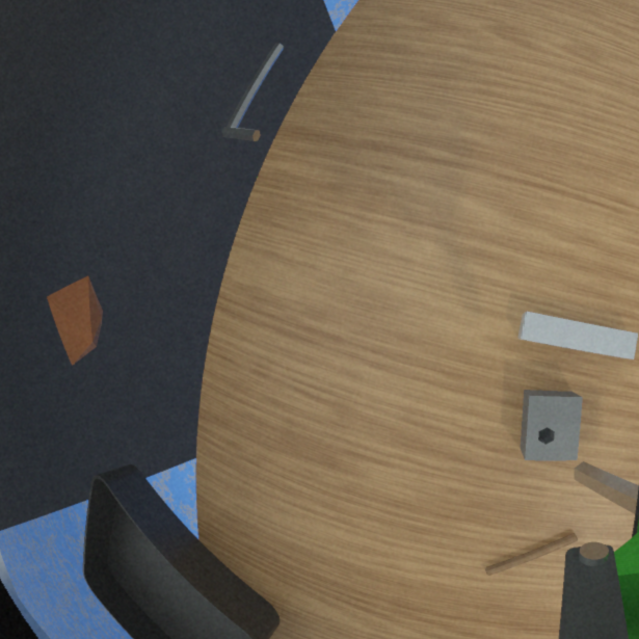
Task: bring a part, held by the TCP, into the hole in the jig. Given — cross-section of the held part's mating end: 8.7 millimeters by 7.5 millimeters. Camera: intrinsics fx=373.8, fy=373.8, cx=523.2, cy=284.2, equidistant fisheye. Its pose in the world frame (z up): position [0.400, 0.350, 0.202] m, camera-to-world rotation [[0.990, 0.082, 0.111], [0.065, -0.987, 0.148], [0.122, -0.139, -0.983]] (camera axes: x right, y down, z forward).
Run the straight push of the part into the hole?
No. Swing the part's rear end 8° left and 7° down in the image, pivoting on its tip. Turn it 4° clockwise, as seen from its rear end. Move the part 3.6 mm left. Then push it straight in.
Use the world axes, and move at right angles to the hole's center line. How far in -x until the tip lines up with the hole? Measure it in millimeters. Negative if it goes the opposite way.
+3.6
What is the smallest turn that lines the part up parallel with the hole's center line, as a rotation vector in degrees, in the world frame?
[7, -7, 0]
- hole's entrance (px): [546, 435]
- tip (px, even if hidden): [583, 472]
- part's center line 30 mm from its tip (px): [623, 492]
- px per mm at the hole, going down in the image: 1.9
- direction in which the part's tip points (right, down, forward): [-0.25, 0.25, 0.94]
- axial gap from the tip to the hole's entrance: 54.0 mm
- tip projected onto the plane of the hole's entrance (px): [553, 435]
